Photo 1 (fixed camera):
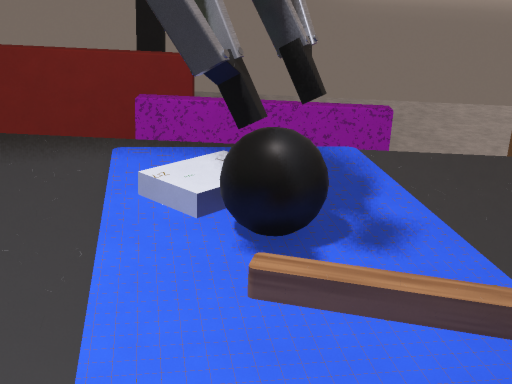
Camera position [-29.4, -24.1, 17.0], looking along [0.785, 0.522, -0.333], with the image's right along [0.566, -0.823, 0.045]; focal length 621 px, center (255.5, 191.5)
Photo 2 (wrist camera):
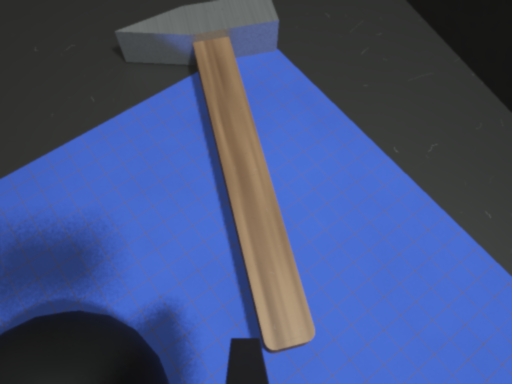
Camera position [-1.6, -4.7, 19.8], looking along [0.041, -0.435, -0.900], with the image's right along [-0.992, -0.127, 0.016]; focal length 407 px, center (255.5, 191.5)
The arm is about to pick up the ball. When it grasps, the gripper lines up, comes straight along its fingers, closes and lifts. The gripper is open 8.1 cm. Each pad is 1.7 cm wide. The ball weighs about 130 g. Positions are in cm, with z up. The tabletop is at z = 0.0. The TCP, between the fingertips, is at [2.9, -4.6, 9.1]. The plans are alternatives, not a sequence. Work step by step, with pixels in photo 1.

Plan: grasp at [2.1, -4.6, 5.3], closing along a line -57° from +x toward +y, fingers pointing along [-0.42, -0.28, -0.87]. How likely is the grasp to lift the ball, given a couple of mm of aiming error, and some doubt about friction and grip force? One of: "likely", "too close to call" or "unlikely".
Open fingertips: [211, 169] and [341, 175]
Their height above the table: 5.3 cm
Way in: clear.
The fingers overlap it by 2.7 cm from their tips.
They meet a corner or a slope.
That's too steep for friction to hold.
Answer: unlikely

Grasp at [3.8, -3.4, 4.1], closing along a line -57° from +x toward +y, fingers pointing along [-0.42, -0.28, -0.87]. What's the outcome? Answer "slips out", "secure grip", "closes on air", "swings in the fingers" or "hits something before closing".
Open fingertips: [213, 176] and [335, 182]
Their height above the table: 4.1 cm
Way in: clear.
The fingers overlap it by 3.7 cm from their tips.
Width at the pads: 7.3 cm
Once gripped, the pads press on it head-on.
Weight: about 130 g
Center of mass: [274, 181]
The pads can hold that.
Answer: secure grip
